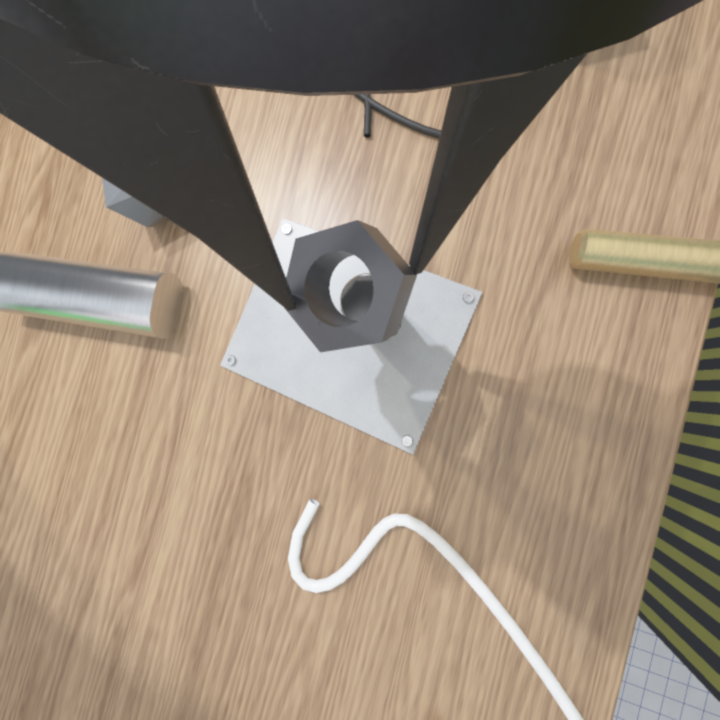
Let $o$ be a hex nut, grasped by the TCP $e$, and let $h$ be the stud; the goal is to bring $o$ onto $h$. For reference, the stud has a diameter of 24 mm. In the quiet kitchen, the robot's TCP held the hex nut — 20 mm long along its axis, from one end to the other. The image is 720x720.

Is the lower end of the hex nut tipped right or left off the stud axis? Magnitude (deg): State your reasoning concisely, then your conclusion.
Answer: Lower end at (359, 288)
20 mm back along its center line: (338, 289)
If it were straight, that would be at (349, 272)
The difference has a component of 11.8 px left
At about 3.04 px/mm, that's 11.8 / 3.04 = 3.9 mm
Its top leans asin(3.9 / 20) = 11° that way, so its lower end points right
Answer: right, 11 degrees
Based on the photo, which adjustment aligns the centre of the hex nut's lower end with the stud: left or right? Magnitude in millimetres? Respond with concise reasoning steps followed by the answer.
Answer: Lower end at (359, 288), stud at (367, 300)
Gap along the axis ≈ 13.8 mm
Pushed straight on, it lands at (364, 296)
Its miss has a component of 2.3 px left
Scale that way ≈ 2.43 px/mm
Offset = 2.3 / 2.43 = 0.9 mm
Answer: right, 0.9 mm
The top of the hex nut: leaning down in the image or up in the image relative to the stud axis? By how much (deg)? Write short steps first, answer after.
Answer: Lower end at (359, 288)
20 mm back along its center line: (338, 289)
If it were straight, that would be at (349, 272)
The difference has a component of 15.8 px down in the image
At about 3.05 px/mm, that's 15.8 / 3.05 = 5.2 mm
Its top leans asin(5.2 / 20) = 15° that way, so its lower end points up in the image
Answer: down, 15 degrees
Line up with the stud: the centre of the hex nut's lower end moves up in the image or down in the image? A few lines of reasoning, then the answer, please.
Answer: Lower end at (359, 288), stud at (367, 300)
Gap along the axis ≈ 13.8 mm
Pushed straight on, it lands at (364, 296)
Its miss has a component of 3.3 px up in the image
Scale that way ≈ 2.42 px/mm
Offset = 3.3 / 2.42 = 1.4 mm
Answer: down
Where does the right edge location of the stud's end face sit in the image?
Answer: (393, 299)
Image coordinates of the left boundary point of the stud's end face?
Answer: (341, 301)
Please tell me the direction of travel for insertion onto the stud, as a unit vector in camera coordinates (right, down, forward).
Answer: [0.16, 0.07, 0.99]
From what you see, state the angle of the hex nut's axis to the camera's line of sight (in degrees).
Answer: 20 degrees
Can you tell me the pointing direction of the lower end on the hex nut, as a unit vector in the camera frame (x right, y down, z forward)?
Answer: [0.34, -0.20, 0.92]
